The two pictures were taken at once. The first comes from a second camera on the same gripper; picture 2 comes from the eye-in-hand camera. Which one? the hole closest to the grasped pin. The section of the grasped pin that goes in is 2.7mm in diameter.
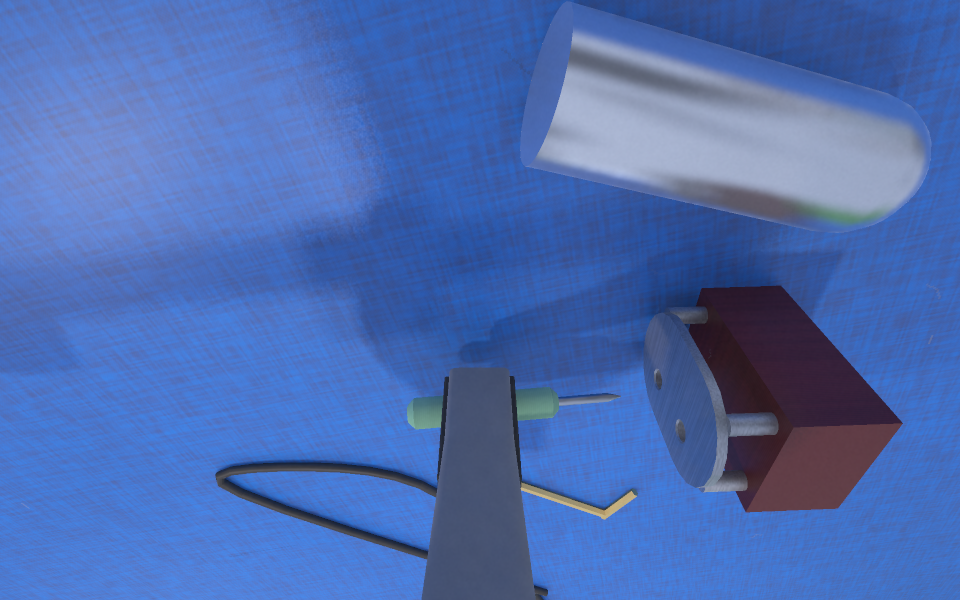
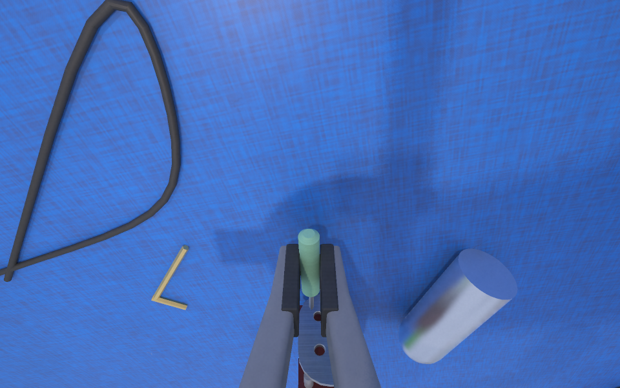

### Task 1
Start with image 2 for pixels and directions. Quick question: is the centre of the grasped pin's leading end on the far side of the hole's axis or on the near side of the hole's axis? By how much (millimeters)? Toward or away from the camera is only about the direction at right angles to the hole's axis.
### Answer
near side, 3 mm
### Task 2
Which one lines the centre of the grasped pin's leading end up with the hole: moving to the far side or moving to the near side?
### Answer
far side
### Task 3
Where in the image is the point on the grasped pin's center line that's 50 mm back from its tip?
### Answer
[309, 252]
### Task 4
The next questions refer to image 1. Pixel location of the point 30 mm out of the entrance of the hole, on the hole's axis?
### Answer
[556, 383]
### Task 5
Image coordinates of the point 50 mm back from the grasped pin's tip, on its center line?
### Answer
[451, 410]
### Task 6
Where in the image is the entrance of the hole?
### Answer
[657, 379]
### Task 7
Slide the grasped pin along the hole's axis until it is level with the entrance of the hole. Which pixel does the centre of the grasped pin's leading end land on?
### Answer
[657, 394]
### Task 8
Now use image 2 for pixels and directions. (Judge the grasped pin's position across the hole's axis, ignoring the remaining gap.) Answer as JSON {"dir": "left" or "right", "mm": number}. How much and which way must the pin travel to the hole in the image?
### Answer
{"dir": "right", "mm": 4}
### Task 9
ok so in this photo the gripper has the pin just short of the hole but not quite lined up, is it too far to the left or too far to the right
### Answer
too far to the left
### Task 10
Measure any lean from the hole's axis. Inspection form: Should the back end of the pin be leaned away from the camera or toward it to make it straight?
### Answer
The back end should be leaned 2.4° away from the camera.
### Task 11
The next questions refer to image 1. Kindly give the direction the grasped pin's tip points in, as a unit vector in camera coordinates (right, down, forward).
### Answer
[1.00, -0.08, 0.04]
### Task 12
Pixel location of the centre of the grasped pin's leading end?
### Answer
[620, 396]
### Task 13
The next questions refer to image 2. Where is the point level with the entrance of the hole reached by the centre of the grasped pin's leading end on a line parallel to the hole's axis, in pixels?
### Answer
[311, 320]
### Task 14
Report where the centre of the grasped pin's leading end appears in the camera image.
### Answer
[311, 309]
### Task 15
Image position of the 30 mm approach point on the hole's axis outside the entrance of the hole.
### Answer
[319, 285]
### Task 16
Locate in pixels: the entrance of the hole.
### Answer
[318, 316]
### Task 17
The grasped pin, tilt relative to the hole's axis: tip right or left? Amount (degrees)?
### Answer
right, 1.2 degrees
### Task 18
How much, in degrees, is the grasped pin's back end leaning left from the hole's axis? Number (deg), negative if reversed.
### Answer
1.2
